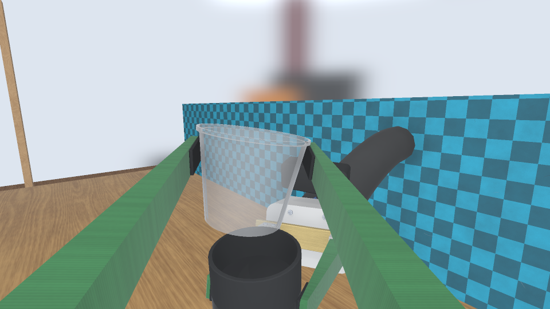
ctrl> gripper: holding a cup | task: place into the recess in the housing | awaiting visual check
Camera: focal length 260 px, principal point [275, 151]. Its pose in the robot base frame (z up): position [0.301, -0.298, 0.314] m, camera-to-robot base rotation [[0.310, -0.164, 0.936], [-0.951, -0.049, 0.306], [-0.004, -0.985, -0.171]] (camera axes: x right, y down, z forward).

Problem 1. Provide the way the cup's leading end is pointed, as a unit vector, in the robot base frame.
[-0.06, 0.13, -0.99]

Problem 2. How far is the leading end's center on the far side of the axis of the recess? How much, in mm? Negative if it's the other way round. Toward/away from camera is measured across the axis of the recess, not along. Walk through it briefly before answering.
Leading end at [243, 217], recess at [255, 249]
Gap along the axis ≈ 13.0 mm
Pushed straight in, it lands at [244, 239]
Its miss has a component of 10.9 px away from the camera
Scale that way ≈ 1.04 px/mm
Offset = 10.9 / 1.04 = 10.5 mm
So: +10.5

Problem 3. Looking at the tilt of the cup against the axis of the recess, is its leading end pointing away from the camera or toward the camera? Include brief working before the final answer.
If it were straight, the cup would be seen about 63° from end-on
It's seen about 66° from end-on
Its tail end leans 66 - 63 = 3° away from the camera, so its leading end points toward the camera
So: toward

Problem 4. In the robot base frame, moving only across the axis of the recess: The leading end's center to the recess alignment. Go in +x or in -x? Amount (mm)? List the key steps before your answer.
Move right ≈ 5.4 mm, along [0.42, -0.91, 0.02]
Move away from the camera ≈ -10.4 mm, along [0.90, 0.42, 0.05]
x: 5.4 × 0.42 + -10.4 × 0.9 = -7.1 mm
So: -x, 7.1 mm

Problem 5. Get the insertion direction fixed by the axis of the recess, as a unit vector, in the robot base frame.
[0.06, 0.00, -1.00]

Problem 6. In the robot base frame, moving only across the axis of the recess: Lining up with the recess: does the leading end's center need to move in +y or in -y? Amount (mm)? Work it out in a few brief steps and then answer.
Move right ≈ 5.4 mm, along [0.42, -0.91, 0.02]
Move away from the camera ≈ -10.4 mm, along [0.90, 0.42, 0.05]
y: 5.4 × -0.91 + -10.4 × 0.42 = -9.3 mm
So: -y, 9.3 mm

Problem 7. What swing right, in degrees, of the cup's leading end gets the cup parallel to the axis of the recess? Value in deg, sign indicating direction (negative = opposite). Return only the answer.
+10

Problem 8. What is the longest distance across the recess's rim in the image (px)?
86 px

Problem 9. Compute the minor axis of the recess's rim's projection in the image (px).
51 px

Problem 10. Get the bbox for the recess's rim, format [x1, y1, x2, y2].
[212, 227, 297, 278]

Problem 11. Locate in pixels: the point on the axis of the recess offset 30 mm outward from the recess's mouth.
[252, 195]

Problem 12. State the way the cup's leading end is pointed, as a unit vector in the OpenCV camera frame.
[-0.14, 0.98, 0.15]

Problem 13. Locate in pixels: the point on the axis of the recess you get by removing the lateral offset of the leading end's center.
[254, 226]
